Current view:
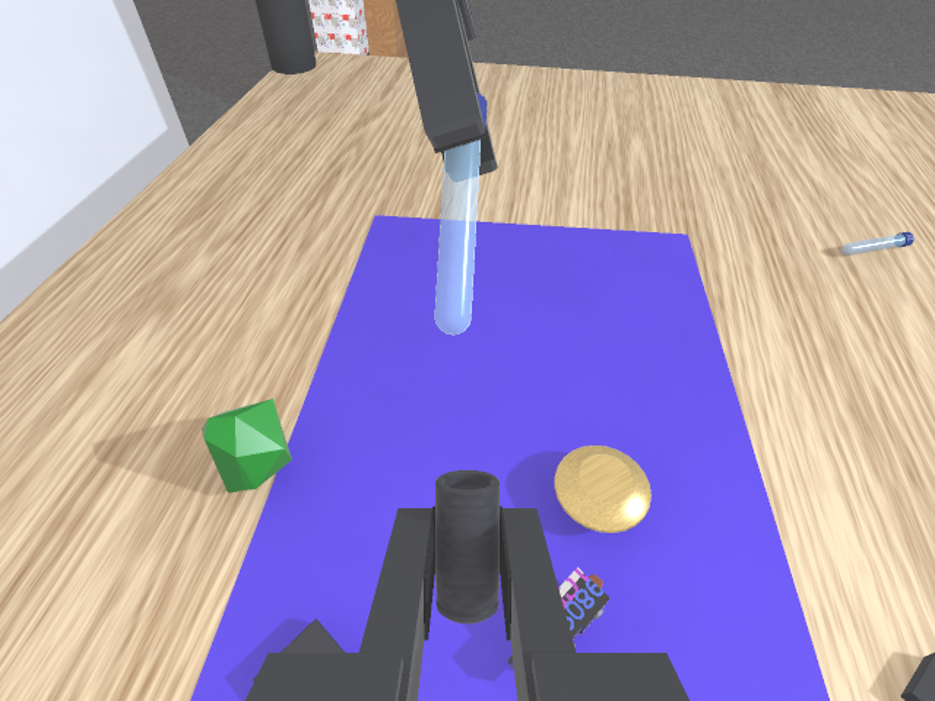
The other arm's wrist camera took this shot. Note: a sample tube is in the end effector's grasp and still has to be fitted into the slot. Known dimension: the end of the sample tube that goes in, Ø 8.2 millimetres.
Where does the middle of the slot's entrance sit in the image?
[467, 480]
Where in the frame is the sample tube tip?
[452, 334]
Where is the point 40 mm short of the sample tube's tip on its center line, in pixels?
[461, 161]
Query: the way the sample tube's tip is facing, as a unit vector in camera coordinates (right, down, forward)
[-0.05, 0.99, -0.09]
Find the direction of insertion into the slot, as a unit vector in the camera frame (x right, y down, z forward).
[0.00, 0.99, 0.11]
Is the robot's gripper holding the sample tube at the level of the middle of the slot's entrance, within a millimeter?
no
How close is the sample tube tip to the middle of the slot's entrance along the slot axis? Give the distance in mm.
28.9 mm
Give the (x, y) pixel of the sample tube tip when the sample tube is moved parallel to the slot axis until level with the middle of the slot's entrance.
[452, 460]
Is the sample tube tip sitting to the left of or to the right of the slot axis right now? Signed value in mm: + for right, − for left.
-3.2
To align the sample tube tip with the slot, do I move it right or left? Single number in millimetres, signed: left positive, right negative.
-3.2
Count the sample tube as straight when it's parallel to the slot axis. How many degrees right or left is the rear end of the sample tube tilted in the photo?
3.3° right.
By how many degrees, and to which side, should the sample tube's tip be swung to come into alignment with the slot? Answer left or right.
3.3 degrees, right
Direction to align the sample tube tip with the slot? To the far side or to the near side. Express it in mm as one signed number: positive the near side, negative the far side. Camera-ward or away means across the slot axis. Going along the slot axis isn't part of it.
12.8
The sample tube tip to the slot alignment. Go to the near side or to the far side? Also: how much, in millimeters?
near side, 12.8 mm
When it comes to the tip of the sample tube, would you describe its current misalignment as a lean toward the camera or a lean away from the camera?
Toward
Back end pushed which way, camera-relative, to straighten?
Toward the camera.
